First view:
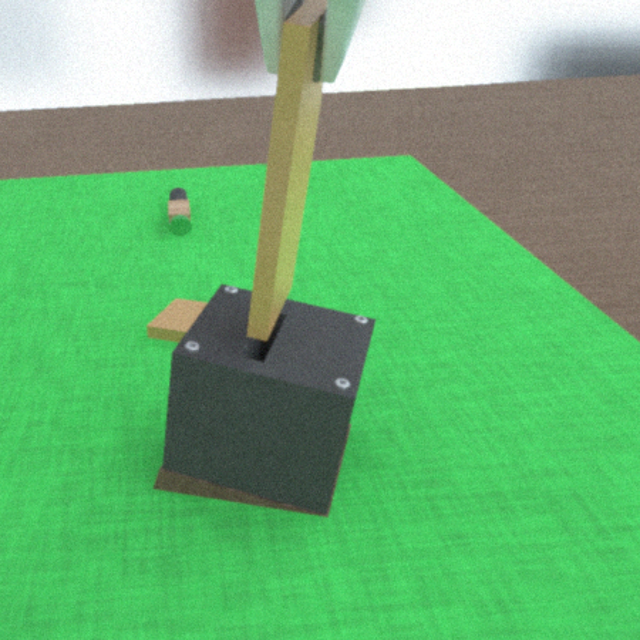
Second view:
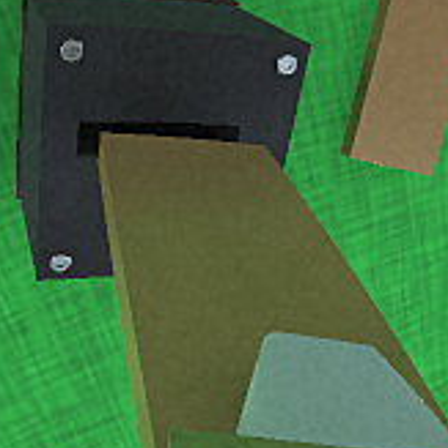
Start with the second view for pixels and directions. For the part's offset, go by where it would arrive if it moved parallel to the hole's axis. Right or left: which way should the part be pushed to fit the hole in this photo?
It should be pushed to the left.
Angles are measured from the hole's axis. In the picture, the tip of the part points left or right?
right
